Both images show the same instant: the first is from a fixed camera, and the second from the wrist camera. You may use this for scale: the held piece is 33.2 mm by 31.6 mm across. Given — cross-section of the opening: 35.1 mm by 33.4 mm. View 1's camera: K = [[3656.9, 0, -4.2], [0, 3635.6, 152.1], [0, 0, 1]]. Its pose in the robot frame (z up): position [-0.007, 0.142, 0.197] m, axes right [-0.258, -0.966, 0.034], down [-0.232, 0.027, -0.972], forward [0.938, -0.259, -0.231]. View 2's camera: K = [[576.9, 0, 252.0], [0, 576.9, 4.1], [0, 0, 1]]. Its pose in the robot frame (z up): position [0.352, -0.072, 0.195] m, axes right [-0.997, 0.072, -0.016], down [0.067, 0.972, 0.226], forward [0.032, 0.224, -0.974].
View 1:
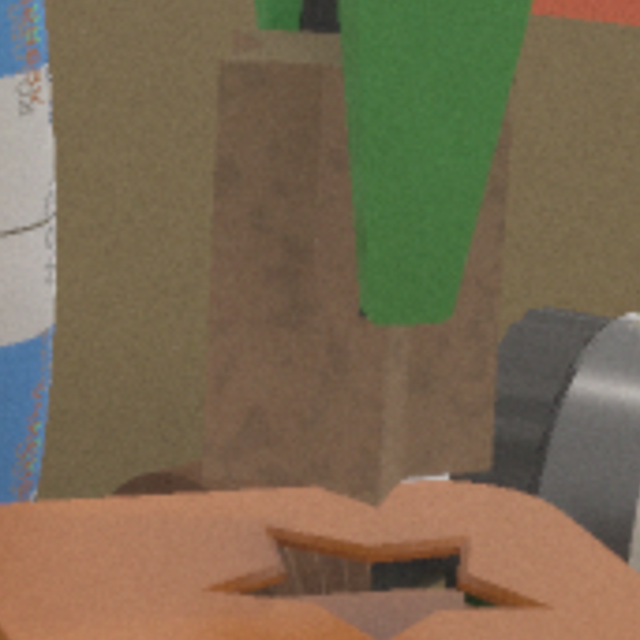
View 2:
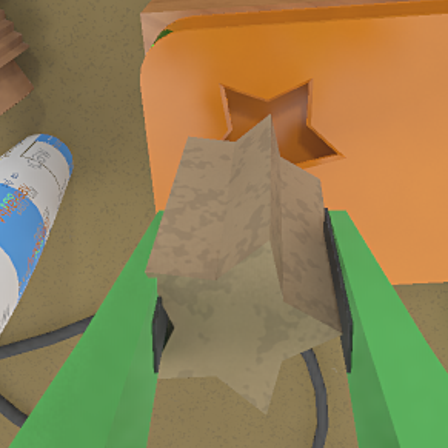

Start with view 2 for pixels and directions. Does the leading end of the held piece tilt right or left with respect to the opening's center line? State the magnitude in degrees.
Right, 1.1°
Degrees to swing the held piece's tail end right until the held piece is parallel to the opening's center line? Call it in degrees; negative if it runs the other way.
1.1
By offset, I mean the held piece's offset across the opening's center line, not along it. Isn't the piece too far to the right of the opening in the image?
No
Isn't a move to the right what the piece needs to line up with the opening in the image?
Yes
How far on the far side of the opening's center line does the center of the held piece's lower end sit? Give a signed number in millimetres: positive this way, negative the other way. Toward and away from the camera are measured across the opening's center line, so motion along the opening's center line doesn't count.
3.7
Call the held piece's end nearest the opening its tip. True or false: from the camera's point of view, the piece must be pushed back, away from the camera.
False
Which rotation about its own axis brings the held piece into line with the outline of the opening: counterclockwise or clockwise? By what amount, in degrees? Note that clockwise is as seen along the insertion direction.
Clockwise, 13.3°
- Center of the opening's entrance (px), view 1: (373, 578)
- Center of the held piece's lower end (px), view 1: (334, 460)
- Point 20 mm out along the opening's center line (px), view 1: (384, 409)
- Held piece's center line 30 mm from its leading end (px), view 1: (347, 201)
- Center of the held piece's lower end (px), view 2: (247, 177)
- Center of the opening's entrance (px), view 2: (270, 140)
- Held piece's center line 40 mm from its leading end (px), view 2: (237, 297)
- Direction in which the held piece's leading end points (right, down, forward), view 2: [0.04, -0.23, 0.97]
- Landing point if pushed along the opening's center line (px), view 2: (248, 152)
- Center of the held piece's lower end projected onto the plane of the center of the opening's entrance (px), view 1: (328, 562)
